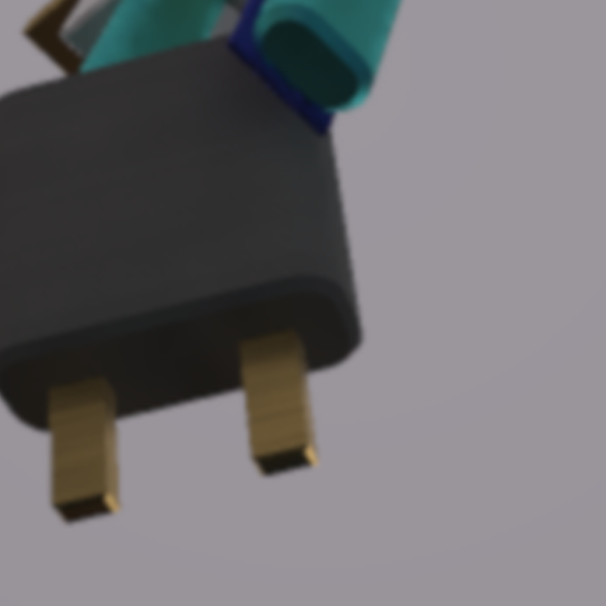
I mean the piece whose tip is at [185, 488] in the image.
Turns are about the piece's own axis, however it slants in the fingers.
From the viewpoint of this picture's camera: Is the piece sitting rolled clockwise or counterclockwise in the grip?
clockwise
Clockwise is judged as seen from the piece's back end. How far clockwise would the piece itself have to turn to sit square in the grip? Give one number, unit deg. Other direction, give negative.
+31.2
